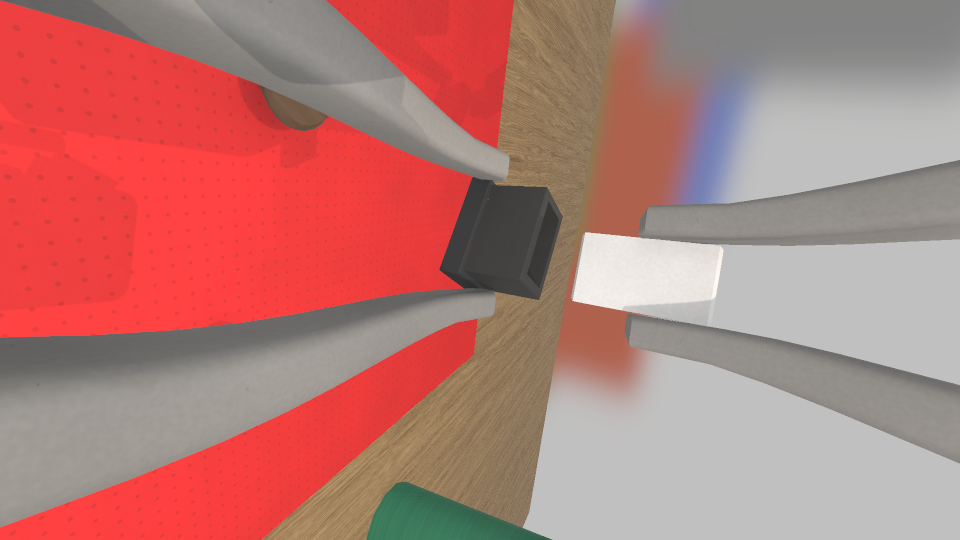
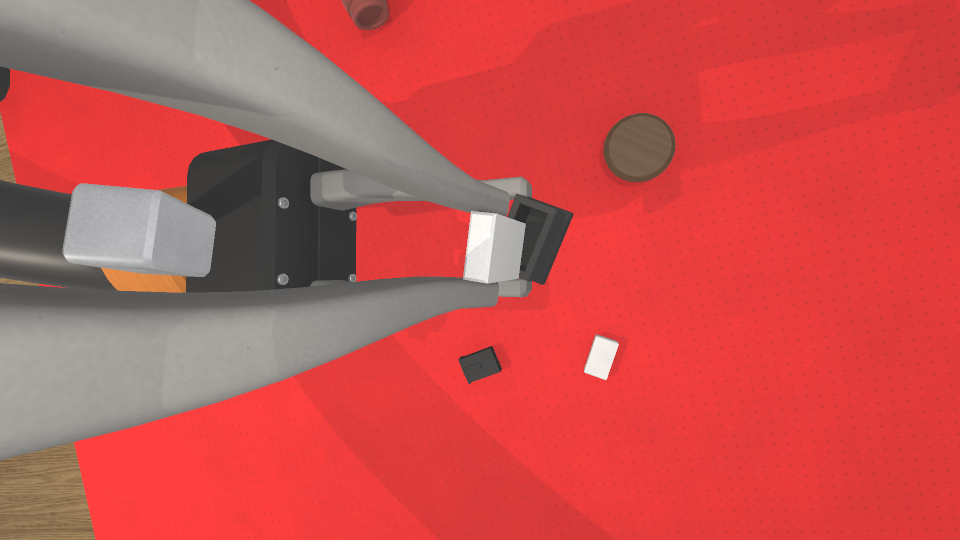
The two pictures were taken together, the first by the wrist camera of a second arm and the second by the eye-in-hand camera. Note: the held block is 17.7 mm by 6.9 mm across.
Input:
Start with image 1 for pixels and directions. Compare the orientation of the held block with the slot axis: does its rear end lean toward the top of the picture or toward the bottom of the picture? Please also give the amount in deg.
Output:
0 degrees
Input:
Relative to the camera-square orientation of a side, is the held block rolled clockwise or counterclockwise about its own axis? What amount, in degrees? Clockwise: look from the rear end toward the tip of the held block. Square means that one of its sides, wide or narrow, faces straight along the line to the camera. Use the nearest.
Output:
Clockwise, 6 degrees
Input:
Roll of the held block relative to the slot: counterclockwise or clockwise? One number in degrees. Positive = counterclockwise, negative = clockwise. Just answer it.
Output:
15
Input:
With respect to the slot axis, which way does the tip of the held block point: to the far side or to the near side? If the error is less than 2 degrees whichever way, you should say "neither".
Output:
neither
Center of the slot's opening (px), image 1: (544, 245)
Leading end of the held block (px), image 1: (579, 267)
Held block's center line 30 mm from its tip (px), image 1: (711, 287)
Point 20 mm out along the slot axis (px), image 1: (619, 254)
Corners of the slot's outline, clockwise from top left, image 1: (548, 200), (559, 219), (539, 288), (526, 274)
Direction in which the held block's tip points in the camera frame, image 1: [-0.85, -0.15, 0.50]
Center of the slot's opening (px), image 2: (522, 237)
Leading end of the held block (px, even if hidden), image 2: (512, 250)
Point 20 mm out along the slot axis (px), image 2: (505, 233)
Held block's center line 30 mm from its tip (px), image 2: (479, 247)
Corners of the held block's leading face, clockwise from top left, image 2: (507, 224), (523, 226), (517, 275), (501, 273)
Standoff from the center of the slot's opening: 11 mm
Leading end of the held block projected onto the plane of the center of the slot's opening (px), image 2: (521, 251)
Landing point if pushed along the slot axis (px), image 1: (541, 262)
